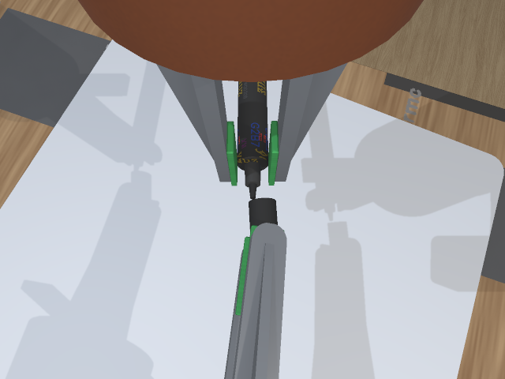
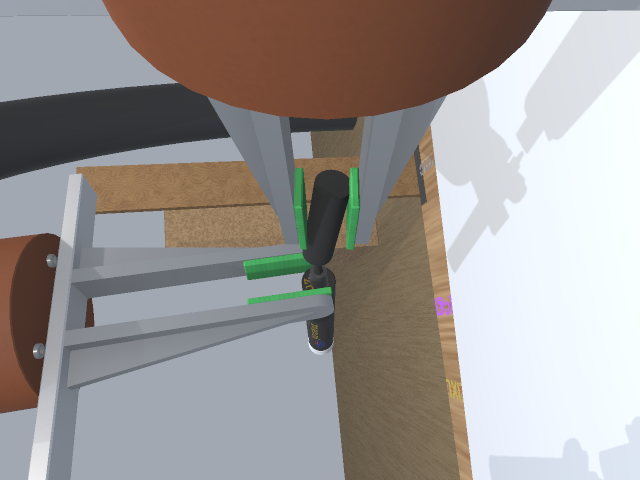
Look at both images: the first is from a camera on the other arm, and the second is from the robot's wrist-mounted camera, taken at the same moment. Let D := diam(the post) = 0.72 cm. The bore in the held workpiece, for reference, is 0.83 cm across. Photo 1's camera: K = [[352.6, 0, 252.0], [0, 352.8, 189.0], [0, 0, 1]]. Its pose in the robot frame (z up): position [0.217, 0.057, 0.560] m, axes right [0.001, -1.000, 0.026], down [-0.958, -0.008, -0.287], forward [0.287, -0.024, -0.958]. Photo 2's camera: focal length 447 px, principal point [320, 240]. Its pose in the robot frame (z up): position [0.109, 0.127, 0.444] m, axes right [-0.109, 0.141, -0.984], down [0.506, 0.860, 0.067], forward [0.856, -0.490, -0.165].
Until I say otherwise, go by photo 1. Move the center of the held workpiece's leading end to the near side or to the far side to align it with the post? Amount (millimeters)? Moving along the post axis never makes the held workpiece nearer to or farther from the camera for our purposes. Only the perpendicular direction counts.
0.6 mm to the near side
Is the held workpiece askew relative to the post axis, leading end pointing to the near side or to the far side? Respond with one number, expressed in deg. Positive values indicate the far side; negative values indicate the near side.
-9
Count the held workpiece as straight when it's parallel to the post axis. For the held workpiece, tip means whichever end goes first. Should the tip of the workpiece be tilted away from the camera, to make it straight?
Yes
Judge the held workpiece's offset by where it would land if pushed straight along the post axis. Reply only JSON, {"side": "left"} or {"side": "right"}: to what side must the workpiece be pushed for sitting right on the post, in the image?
{"side": "left"}
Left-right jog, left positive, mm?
3.9 mm
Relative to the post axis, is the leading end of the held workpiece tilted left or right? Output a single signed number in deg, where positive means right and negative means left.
-3
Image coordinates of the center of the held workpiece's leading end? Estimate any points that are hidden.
[262, 201]
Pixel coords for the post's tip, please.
[252, 198]
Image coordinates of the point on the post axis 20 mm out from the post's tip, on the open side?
[252, 245]
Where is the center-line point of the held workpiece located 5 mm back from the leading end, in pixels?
[262, 212]
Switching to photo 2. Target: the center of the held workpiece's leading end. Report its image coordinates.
[317, 253]
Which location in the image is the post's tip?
[317, 263]
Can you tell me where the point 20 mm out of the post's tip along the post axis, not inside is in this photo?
[316, 236]
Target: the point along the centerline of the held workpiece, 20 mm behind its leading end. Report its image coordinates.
[324, 221]
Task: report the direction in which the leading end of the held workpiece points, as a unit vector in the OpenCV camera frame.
[-0.13, 0.56, 0.82]
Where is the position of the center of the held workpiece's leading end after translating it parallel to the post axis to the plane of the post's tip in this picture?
[317, 254]
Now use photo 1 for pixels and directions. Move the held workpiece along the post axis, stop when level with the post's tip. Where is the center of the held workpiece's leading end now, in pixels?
[262, 198]
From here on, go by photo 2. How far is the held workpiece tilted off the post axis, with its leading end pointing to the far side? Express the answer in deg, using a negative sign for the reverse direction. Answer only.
-4
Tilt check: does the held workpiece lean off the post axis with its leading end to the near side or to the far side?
near side
